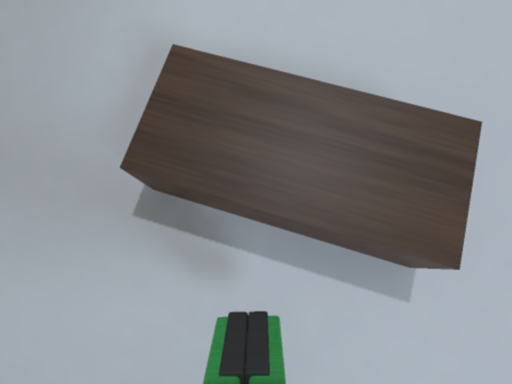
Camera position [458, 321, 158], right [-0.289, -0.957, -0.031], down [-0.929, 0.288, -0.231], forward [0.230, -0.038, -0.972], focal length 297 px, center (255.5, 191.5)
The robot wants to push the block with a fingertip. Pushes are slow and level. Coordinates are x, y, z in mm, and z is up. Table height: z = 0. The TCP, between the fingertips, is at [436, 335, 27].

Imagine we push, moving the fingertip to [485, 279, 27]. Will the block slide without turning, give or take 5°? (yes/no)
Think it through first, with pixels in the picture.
The push goes from [248, 324] to [336, 177].
In the picture, it goes mostly up.
The center of mass is at [296, 160]. Projected to the push's height, it's at [297, 155].
The push's line passes right of the center of mass.
Pushing up, right of the center of mass, turns it counterclockwise.
Answer: no
